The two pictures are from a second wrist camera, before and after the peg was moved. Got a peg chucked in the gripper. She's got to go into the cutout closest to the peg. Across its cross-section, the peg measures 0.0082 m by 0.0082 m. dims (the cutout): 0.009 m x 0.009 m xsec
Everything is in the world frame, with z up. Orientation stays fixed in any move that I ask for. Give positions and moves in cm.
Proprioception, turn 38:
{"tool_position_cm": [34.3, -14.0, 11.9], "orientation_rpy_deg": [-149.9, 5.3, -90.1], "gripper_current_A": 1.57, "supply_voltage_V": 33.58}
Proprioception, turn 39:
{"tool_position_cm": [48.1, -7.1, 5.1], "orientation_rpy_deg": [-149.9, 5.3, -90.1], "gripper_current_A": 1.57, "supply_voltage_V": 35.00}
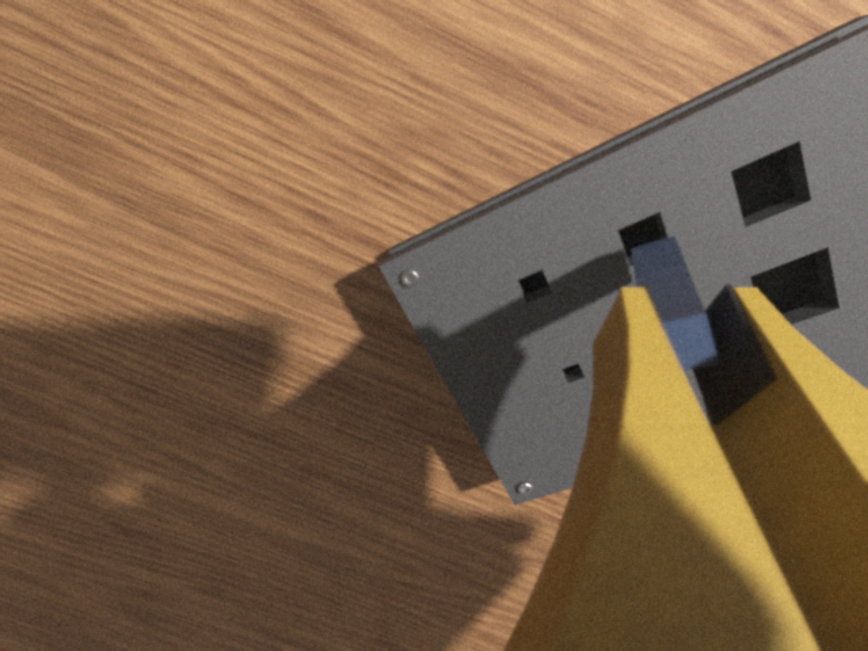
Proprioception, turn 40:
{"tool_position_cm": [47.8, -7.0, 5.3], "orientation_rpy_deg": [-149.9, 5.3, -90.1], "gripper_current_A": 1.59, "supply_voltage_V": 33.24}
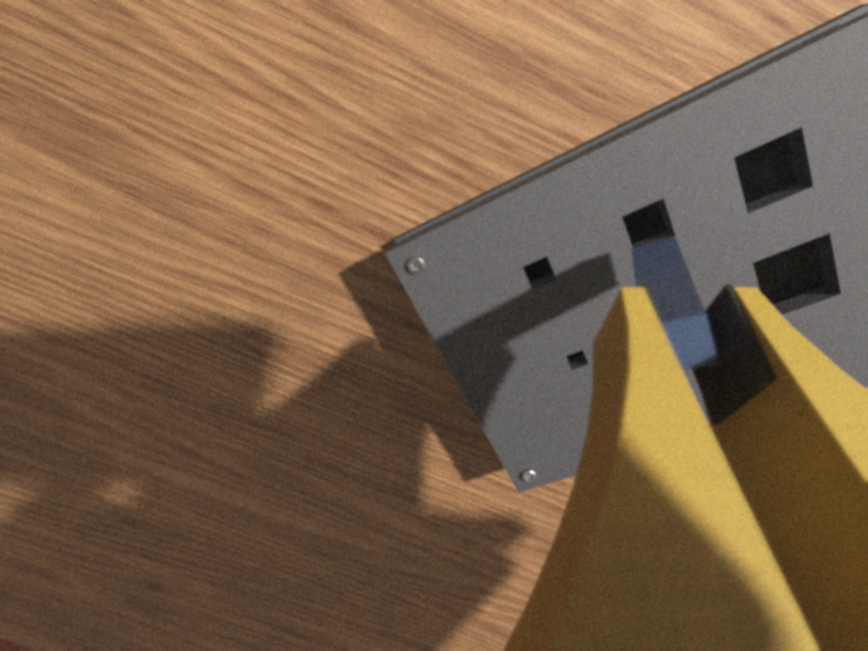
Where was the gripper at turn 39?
[48.1, -7.1, 5.1]
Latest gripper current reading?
1.59 A
